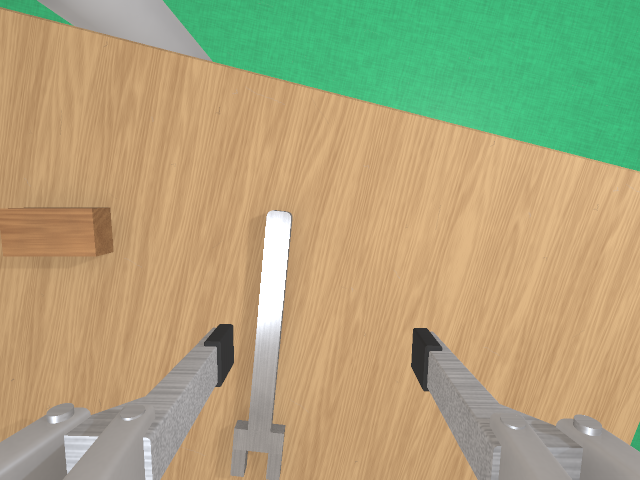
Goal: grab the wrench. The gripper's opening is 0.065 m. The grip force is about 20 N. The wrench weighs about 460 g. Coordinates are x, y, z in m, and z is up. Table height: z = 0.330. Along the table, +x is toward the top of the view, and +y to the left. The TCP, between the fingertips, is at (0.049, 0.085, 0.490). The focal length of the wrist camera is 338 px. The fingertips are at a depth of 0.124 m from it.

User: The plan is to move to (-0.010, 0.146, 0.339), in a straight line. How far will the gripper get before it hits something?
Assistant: All the way

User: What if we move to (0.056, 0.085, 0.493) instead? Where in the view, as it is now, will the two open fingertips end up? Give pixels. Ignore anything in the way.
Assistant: (230, 330) and (414, 333)

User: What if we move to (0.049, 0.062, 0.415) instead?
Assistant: (308, 289) and (420, 291)

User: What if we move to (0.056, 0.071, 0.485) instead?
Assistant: (274, 321) and (447, 324)

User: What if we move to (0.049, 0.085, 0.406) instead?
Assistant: (270, 285) and (376, 287)

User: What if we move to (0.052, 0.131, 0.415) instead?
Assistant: (190, 284) and (300, 286)

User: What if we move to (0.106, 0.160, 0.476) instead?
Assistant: (48, 188) and (214, 191)

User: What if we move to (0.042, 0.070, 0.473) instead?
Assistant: (280, 343) and (437, 346)

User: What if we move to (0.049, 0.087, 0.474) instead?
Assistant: (240, 328) and (398, 331)
